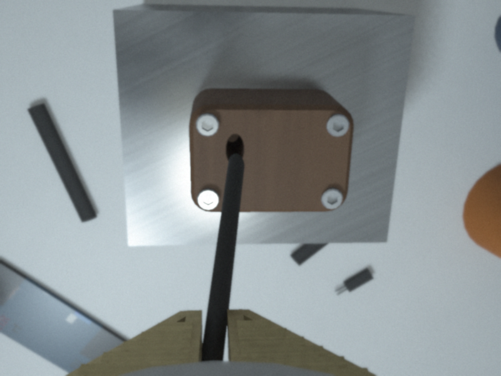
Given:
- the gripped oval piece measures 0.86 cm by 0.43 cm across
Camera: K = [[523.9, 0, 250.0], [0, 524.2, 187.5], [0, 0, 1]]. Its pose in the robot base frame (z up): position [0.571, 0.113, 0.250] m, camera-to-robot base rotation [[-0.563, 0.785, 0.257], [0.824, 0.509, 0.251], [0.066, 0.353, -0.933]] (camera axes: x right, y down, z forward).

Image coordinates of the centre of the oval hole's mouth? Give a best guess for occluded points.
[235, 149]
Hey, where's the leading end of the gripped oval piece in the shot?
[236, 165]
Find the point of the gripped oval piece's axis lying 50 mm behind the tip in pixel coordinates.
[213, 343]
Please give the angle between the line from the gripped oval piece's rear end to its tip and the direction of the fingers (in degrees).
26 deg
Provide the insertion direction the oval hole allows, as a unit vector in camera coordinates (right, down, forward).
[-0.07, -0.35, 0.93]
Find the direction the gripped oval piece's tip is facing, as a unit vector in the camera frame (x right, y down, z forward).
[0.07, -0.71, 0.70]
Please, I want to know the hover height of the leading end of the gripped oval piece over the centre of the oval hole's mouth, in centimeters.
1.92 cm
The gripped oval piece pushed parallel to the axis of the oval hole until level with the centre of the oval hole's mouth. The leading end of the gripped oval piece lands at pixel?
[233, 145]
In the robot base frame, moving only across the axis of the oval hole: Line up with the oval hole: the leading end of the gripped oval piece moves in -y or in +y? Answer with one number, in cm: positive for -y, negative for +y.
-0.11
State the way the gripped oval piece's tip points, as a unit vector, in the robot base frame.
[-0.42, -0.13, -0.90]
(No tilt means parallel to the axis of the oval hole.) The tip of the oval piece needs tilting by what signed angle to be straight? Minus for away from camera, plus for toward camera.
-24°
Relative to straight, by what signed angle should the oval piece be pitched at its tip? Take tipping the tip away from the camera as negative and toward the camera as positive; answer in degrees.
-24°
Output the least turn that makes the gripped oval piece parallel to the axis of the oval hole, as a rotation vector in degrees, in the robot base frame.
[8, -25, 0]
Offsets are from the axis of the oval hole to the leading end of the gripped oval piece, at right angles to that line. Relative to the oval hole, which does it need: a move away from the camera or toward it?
away
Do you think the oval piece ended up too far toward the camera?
Yes
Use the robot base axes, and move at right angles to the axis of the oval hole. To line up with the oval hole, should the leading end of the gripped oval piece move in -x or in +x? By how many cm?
+x, 0.09 cm
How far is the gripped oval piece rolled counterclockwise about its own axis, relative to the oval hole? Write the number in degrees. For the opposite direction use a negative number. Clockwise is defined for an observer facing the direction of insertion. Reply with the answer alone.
0
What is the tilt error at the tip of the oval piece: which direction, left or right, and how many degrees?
Right, 10°
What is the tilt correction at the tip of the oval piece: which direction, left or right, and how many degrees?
Left, 10°
